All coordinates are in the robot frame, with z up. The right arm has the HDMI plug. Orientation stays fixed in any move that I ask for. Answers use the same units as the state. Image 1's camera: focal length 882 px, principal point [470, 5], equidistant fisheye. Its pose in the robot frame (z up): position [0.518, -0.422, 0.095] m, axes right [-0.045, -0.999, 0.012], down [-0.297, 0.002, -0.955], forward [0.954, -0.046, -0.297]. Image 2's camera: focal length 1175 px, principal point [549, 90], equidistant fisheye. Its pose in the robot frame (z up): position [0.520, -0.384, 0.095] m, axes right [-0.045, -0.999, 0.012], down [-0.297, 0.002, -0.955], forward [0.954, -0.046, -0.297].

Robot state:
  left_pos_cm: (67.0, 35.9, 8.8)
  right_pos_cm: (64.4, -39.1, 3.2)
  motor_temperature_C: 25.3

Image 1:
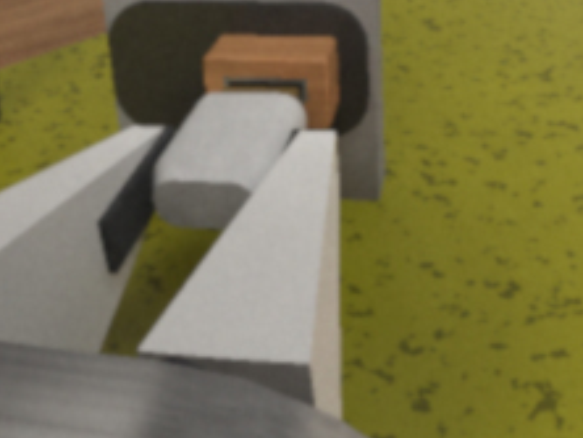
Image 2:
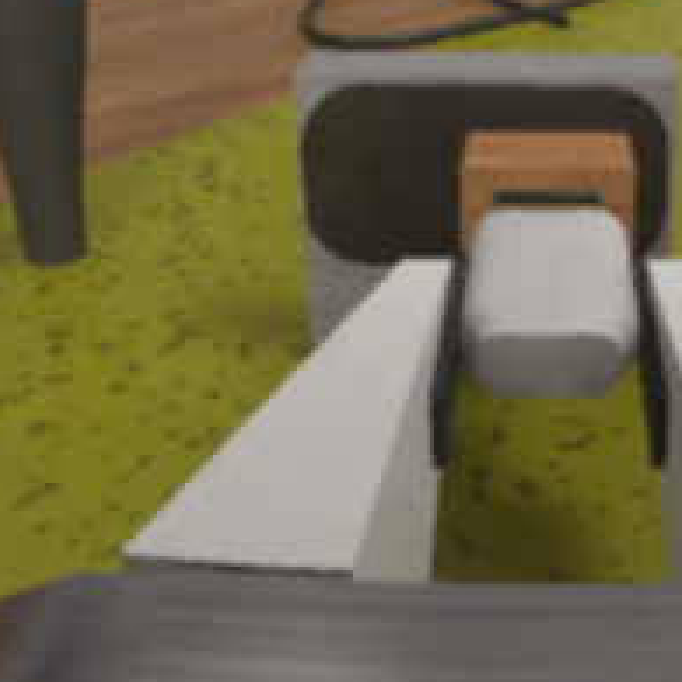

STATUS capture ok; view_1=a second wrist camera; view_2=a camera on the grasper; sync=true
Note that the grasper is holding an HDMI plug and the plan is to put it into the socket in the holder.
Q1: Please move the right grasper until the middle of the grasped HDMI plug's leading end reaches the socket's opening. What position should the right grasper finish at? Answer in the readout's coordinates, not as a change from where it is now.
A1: (64.8, -39.1, 3.1)
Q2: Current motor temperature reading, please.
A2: 25.3 C
